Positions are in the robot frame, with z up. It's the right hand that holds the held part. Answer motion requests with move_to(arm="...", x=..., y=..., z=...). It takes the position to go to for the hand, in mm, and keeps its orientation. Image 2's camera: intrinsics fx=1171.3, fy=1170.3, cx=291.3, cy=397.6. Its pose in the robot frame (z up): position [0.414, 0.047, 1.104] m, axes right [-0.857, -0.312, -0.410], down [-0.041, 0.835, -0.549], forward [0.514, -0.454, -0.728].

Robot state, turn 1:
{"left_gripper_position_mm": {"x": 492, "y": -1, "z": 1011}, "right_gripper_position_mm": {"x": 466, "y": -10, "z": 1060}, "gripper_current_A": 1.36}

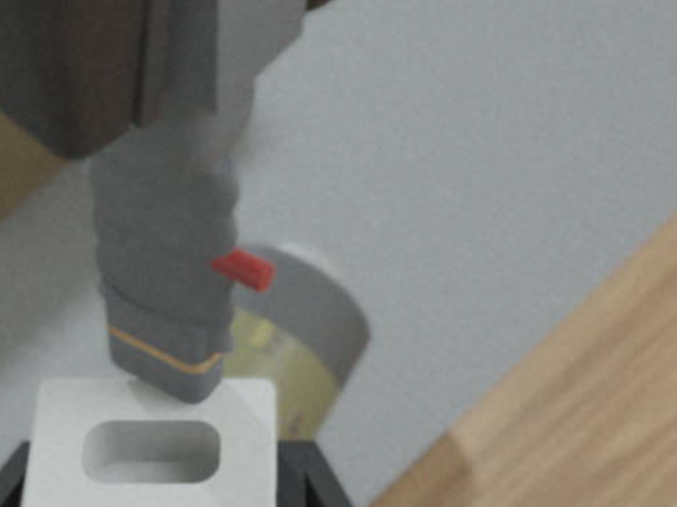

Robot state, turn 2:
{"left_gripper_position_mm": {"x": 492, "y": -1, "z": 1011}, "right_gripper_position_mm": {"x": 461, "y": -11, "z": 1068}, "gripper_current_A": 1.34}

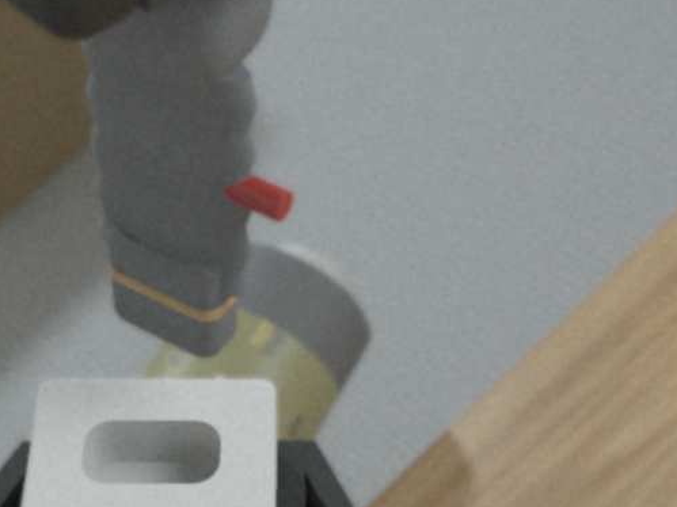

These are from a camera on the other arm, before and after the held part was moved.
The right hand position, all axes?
{"x": 461, "y": -11, "z": 1068}
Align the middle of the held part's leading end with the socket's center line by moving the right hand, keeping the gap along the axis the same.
move_to(arm="right", x=461, y=-3, z=1069)
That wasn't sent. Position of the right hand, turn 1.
{"x": 466, "y": -10, "z": 1060}
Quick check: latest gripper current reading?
1.34 A
